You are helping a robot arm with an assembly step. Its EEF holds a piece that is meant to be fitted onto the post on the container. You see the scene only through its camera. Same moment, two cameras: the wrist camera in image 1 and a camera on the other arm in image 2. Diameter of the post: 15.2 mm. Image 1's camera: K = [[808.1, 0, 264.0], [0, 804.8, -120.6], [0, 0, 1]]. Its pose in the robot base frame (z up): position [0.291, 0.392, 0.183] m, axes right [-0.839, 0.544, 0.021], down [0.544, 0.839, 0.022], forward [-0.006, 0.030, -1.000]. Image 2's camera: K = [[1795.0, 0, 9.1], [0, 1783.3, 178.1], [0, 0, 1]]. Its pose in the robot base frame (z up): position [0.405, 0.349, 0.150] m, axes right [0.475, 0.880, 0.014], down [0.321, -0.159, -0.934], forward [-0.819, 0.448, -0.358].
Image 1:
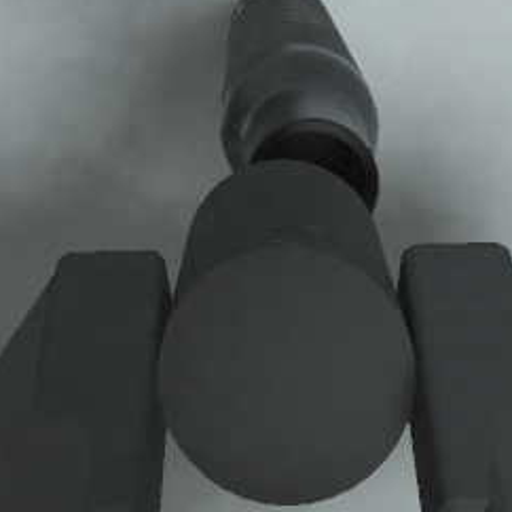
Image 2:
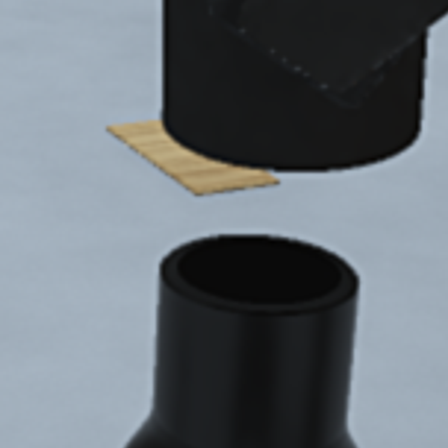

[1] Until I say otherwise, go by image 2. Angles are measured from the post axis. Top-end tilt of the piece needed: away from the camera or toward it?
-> The top end needs tilting 2° away from the camera.
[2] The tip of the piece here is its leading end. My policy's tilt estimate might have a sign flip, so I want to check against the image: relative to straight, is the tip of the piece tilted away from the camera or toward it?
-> The tip is tilted away from the camera.
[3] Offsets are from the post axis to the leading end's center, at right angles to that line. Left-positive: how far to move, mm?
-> 1.5 mm
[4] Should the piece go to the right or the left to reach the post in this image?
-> The left
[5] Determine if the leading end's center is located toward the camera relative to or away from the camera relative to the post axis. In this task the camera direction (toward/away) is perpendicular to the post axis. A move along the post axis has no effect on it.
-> Toward
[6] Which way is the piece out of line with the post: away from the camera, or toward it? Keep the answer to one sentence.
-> It is out of line toward the camera.
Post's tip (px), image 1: (311, 187)
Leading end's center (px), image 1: (283, 255)
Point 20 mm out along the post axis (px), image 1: (330, 281)
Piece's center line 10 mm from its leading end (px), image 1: (284, 311)
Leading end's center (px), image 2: (289, 126)
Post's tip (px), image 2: (259, 270)
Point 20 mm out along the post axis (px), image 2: (276, 17)
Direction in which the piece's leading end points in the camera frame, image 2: [0.02, 0.92, 0.38]
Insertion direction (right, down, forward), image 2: [-0.01, 0.93, 0.36]
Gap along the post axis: 13.0 mm
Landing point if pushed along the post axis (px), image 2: (277, 291)
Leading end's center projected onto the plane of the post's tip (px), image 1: (277, 197)
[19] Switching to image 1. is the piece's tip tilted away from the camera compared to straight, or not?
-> yes
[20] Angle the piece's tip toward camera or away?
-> toward
